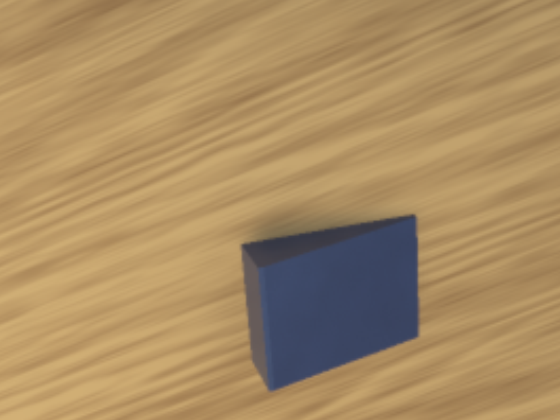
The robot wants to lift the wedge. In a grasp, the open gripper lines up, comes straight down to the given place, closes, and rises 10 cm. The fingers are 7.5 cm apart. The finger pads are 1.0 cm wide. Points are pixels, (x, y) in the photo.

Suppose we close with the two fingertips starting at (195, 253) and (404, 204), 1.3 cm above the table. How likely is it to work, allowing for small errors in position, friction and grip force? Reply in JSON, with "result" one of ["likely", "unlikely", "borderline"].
{"result": "unlikely"}
